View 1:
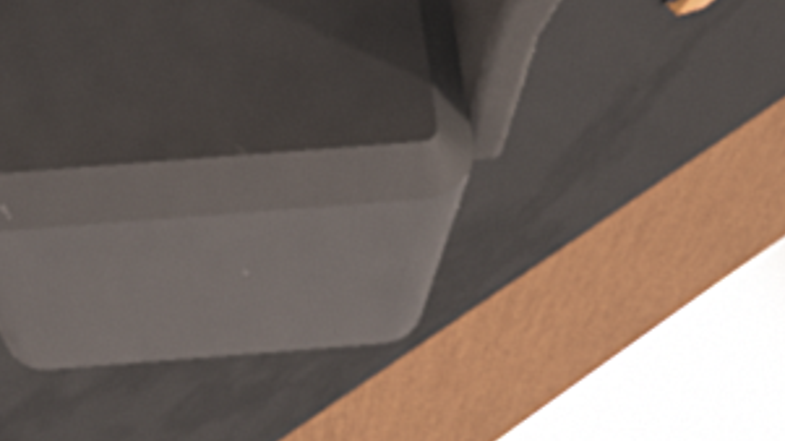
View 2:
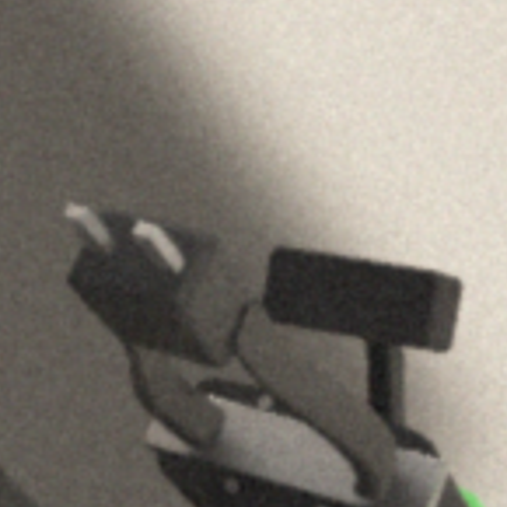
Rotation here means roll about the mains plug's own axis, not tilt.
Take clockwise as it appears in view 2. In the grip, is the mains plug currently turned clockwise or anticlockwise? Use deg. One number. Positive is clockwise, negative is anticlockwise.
2
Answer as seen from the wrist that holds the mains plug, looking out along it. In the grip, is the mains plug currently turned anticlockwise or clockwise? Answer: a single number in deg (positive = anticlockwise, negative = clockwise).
2
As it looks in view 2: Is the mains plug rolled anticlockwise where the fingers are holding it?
no
